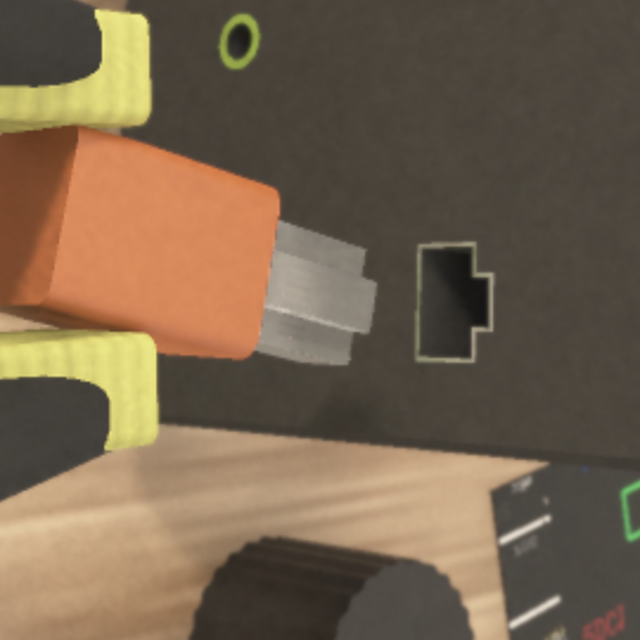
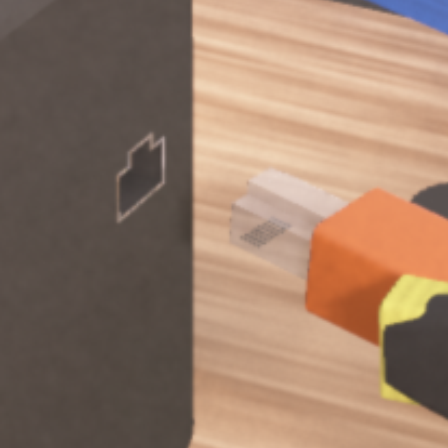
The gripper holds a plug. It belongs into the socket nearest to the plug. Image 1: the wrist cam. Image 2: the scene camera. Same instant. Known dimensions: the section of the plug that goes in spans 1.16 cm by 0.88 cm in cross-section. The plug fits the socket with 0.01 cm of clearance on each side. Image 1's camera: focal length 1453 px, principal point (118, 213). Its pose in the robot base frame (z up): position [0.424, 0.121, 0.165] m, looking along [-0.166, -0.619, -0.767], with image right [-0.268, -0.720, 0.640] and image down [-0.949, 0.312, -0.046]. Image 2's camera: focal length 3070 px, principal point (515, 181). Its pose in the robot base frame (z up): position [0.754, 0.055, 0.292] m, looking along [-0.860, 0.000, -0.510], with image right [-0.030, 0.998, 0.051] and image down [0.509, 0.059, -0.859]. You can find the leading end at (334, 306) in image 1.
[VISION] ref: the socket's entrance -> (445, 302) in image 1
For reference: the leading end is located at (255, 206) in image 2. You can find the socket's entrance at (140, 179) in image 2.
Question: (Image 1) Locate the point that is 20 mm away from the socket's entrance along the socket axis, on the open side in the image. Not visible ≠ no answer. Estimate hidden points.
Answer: (319, 291)
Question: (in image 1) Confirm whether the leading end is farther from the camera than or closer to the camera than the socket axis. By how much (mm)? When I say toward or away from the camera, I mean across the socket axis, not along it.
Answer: Closer, 0.3 mm
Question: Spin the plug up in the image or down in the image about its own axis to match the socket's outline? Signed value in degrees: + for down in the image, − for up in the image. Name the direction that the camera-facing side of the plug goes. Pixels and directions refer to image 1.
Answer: -1
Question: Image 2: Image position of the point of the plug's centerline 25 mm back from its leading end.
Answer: (398, 276)
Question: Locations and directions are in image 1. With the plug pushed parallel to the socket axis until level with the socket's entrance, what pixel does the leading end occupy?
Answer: (447, 315)
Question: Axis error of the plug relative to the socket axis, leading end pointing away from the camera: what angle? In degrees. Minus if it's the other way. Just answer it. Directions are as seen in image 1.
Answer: -4
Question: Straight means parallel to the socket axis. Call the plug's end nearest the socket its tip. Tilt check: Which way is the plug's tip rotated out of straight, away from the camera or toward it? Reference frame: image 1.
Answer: The tip is rotated 4° toward the camera.
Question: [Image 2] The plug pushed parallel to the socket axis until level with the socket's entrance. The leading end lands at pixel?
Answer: (145, 173)
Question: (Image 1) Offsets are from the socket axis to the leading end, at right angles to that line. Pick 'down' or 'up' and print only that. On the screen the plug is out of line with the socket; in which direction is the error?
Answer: down
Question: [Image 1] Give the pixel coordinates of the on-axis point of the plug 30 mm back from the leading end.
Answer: (92, 236)
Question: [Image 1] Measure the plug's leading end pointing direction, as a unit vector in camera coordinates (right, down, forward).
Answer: [0.79, 0.24, 0.56]
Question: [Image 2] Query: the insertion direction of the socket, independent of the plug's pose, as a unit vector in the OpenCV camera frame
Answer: [-0.90, -0.26, 0.34]
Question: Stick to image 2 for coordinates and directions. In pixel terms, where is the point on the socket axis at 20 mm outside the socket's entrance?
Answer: (264, 215)
